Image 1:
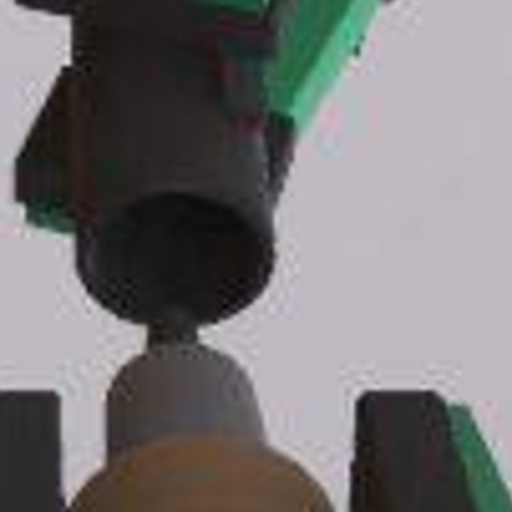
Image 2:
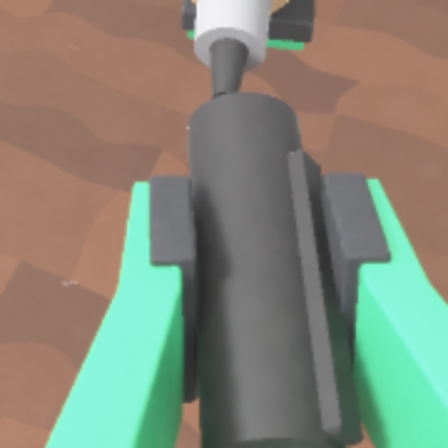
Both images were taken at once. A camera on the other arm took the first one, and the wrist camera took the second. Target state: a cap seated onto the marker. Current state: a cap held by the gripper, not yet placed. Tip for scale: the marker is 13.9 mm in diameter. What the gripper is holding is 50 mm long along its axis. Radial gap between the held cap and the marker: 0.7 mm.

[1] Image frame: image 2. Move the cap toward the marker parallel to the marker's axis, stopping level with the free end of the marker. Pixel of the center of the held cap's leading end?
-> (244, 99)
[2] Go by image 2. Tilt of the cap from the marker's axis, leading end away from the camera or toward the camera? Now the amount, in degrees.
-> 1° away
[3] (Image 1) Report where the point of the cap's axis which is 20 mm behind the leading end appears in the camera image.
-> (164, 112)
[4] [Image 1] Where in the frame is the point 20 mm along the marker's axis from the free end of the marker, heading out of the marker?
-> (153, 195)
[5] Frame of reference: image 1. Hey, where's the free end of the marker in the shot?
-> (170, 326)
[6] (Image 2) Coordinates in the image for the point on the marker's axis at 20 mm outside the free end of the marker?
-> (213, 209)
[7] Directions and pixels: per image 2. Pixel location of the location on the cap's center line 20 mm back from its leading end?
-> (253, 239)
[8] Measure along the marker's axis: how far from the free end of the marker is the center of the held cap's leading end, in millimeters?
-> 5.0 mm
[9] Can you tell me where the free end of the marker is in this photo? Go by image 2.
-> (224, 100)
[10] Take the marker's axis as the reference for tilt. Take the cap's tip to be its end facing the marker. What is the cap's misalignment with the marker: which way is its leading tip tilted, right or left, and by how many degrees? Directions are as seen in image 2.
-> Left, 8 degrees
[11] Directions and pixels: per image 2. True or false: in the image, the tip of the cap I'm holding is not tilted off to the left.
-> False
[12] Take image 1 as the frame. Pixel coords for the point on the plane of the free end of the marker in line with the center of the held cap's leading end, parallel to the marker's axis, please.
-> (180, 293)
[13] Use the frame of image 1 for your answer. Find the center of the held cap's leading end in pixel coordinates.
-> (175, 259)
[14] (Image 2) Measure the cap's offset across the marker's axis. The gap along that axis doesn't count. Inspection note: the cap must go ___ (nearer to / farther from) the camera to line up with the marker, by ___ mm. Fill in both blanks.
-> Farther from, 0.8 mm
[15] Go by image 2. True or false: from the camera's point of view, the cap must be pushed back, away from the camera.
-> True
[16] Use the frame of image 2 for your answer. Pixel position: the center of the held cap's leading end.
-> (242, 125)
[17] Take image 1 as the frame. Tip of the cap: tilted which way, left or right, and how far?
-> 2° to the left
